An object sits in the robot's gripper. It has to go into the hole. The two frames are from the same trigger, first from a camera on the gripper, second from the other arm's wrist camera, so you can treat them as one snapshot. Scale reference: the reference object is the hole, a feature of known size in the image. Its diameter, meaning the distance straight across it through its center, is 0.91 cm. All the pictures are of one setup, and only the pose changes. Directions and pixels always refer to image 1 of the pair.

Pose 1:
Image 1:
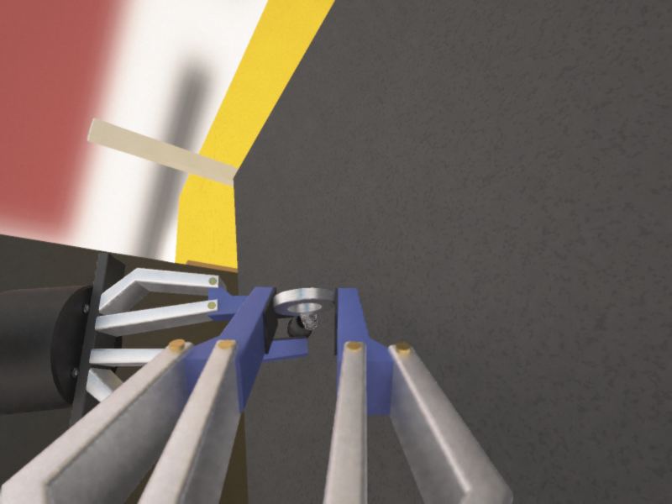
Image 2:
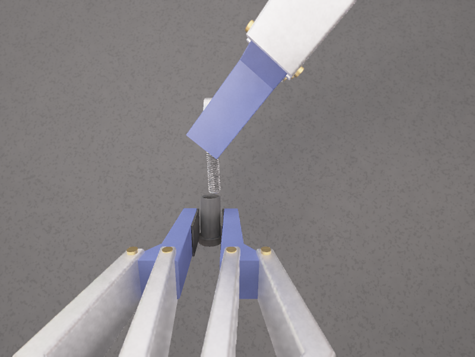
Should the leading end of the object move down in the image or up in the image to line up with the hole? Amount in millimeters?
2.3 mm up
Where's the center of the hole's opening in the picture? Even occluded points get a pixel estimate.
(305,320)

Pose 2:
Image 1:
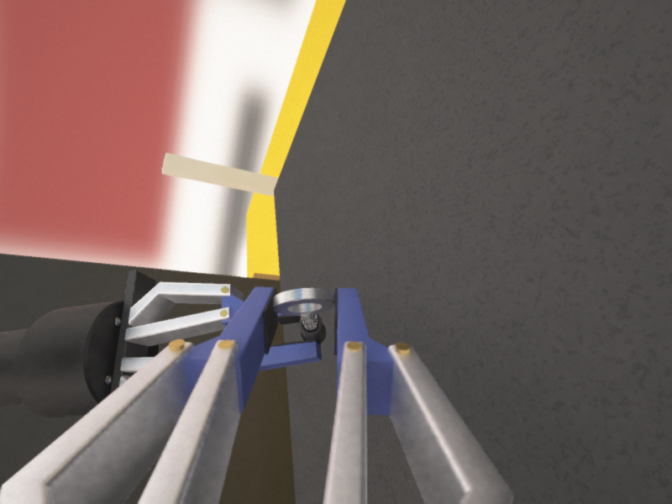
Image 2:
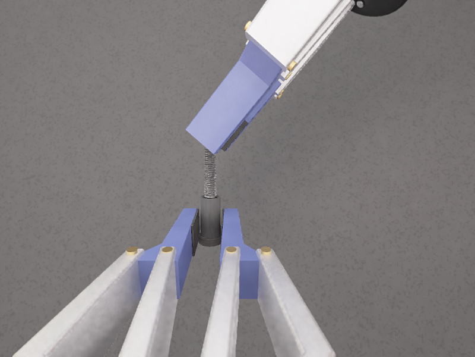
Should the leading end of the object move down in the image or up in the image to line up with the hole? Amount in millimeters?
0.0 mm
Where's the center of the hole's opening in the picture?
(310,323)

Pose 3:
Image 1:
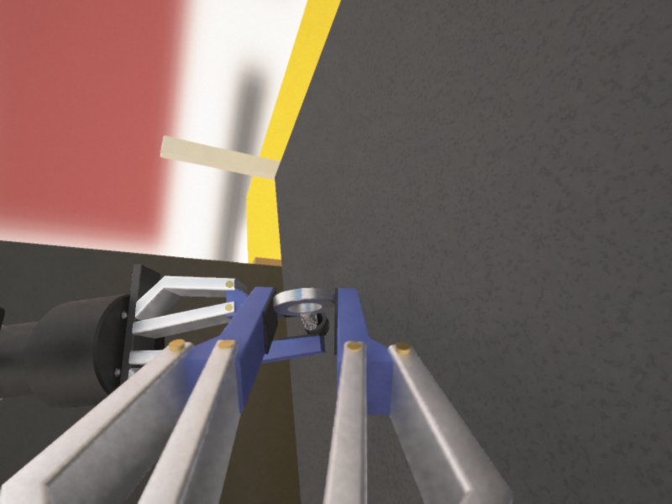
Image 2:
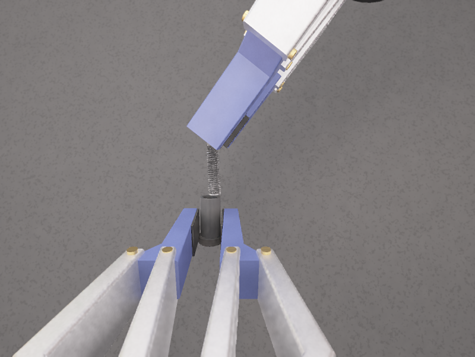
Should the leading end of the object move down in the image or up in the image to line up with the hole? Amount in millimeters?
3.3 mm up
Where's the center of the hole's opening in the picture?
(314,318)

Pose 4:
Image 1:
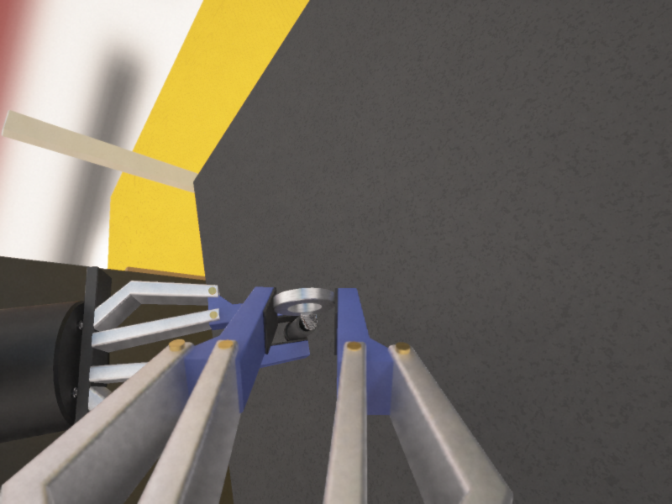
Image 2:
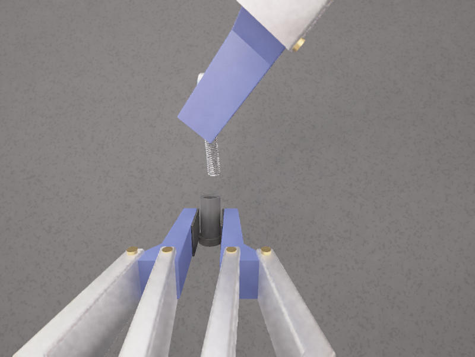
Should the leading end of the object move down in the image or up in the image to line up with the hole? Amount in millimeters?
3.1 mm up
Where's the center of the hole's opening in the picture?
(306,323)
